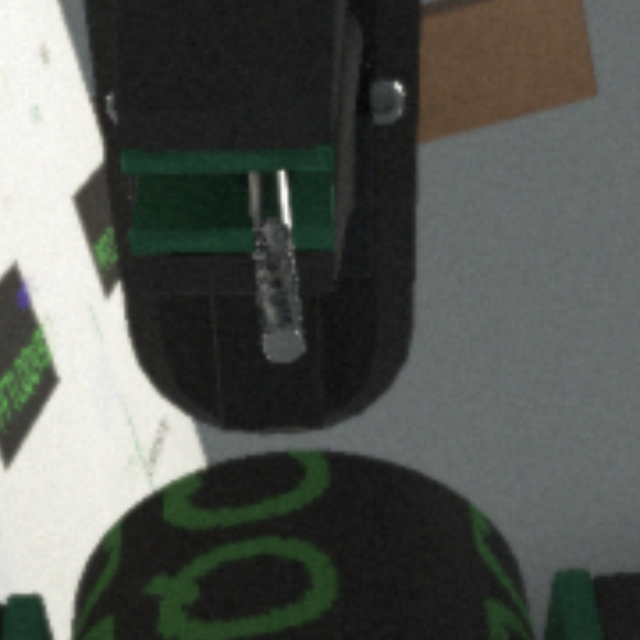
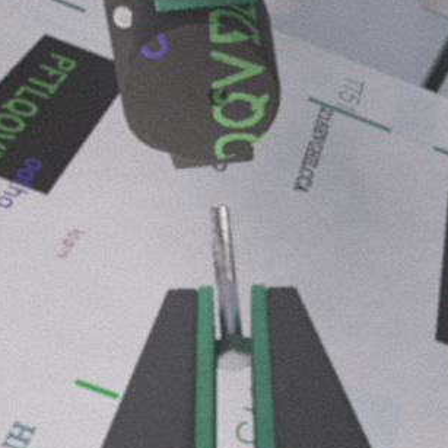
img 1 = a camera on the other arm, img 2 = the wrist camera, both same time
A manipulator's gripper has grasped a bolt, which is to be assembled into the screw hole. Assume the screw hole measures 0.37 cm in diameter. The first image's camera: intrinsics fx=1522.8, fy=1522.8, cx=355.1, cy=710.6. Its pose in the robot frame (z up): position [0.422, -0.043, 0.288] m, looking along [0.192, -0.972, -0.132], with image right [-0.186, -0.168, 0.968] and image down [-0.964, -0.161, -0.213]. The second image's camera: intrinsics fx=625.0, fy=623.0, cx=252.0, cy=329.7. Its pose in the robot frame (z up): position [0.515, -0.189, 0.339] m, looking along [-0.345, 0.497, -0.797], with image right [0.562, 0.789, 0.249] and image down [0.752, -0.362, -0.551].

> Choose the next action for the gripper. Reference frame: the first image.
Swing the bolt's back end 2° farther from the camera, pivoting on its tip. Move the bolt 1.3 mm right and 0.8 mm closer to the camera. Then guide it straight in.
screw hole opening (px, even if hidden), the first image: (315, 589)
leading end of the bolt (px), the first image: (283, 346)
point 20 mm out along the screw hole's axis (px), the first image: (303, 383)
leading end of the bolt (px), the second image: (218, 210)
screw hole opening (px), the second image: (218, 97)
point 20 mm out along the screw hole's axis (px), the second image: (222, 178)
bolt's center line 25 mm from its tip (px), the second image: (233, 356)
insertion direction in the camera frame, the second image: [-0.07, -0.82, 0.57]
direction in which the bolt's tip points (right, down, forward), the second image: [-0.10, -0.84, 0.54]
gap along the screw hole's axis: 25.5 mm
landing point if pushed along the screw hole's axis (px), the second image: (213, 103)
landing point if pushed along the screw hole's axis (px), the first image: (294, 600)
